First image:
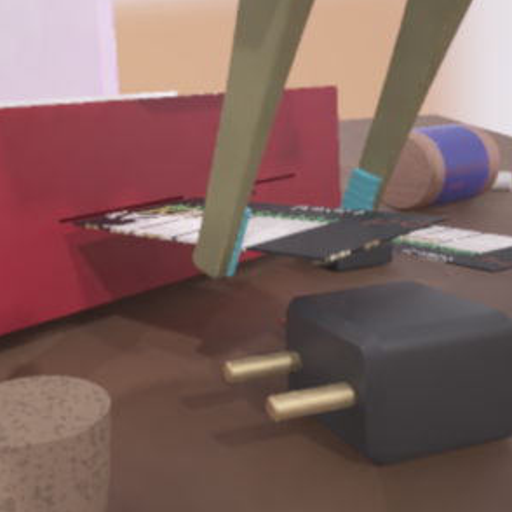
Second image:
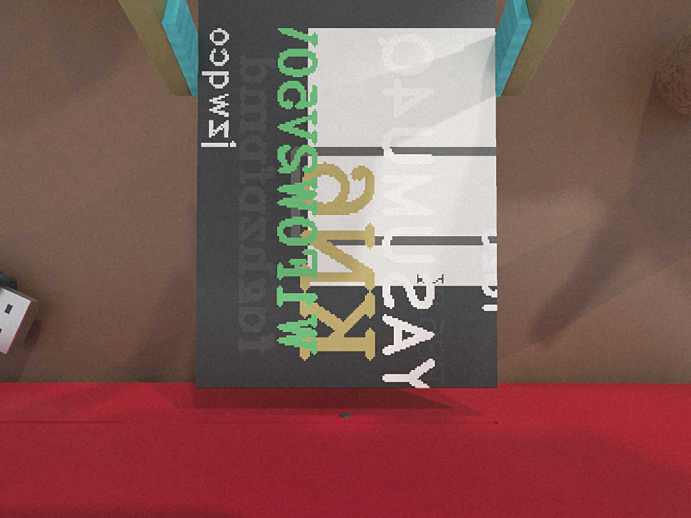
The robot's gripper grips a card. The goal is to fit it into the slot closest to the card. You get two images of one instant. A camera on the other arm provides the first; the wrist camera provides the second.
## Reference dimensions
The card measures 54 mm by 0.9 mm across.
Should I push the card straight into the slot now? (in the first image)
Yes. It's lined up and straight, so guide it straight in.
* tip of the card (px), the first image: (138, 210)
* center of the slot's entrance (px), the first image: (126, 208)
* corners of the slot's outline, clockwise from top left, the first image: (61, 219), (181, 195), (181, 199), (62, 223)
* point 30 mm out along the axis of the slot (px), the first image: (193, 215)
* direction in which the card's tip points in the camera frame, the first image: [-0.64, -0.03, 0.77]
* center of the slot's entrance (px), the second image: (345, 422)
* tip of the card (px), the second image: (346, 387)
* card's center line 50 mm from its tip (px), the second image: (346, 111)
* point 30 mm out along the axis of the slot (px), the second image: (345, 255)
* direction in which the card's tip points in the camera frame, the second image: [0.00, 1.00, -0.02]
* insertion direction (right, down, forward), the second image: [0.00, 1.00, -0.02]
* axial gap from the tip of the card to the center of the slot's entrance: 6.2 mm
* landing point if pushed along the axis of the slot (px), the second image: (346, 422)
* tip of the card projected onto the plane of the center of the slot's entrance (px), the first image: (125, 208)
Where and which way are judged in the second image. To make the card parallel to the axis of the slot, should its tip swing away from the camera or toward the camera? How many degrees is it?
0°
